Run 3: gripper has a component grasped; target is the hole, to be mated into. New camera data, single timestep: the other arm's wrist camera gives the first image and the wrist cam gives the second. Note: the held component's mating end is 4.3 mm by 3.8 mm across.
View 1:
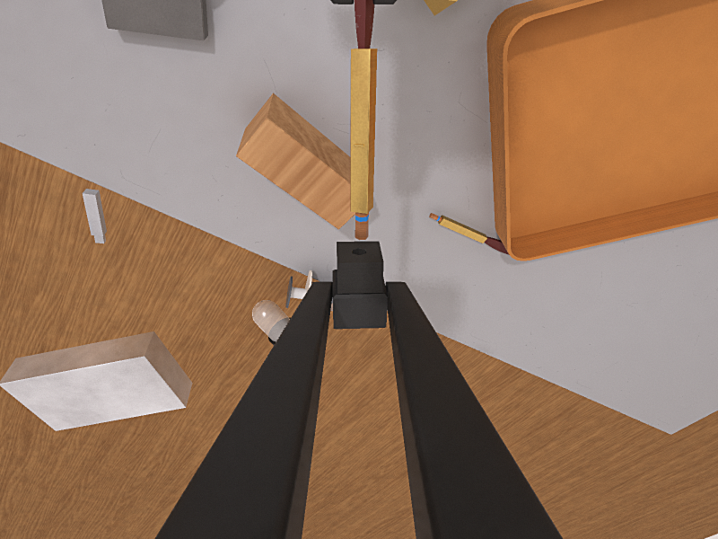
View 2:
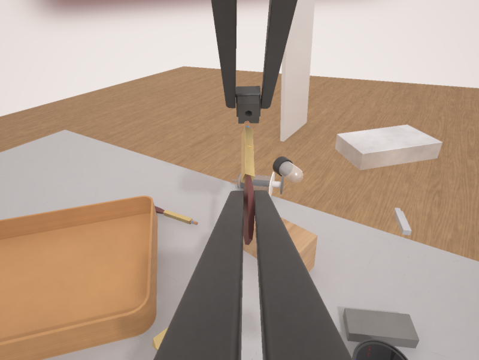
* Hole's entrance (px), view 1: (359, 251)
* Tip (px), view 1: (361, 237)
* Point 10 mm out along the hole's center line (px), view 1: (359, 222)
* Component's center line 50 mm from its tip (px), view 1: (363, 70)
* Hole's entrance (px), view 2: (248, 113)
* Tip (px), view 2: (247, 123)
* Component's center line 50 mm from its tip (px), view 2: (247, 172)
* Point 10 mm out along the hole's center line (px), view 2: (248, 121)
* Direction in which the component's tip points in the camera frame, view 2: [0.02, -0.67, 0.74]
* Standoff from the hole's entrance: 2.0 mm
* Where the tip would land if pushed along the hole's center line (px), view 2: (247, 121)
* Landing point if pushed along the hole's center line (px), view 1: (361, 243)

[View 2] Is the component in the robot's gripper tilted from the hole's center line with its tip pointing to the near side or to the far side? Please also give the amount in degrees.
Near side, 1°

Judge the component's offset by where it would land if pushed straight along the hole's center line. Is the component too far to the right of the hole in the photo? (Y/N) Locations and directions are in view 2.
N

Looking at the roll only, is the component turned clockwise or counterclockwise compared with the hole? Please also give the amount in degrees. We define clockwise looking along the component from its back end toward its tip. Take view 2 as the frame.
Can't tell exactly from this view: probably between 48° clockwise and 10° clockwise. I'd look again from closer, or from another side.

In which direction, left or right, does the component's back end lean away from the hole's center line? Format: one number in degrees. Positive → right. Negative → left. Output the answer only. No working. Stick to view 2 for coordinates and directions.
0

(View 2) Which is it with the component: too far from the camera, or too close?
Too far from the camera, 6.0 mm.

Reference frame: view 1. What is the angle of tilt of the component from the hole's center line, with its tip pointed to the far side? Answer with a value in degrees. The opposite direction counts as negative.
-1
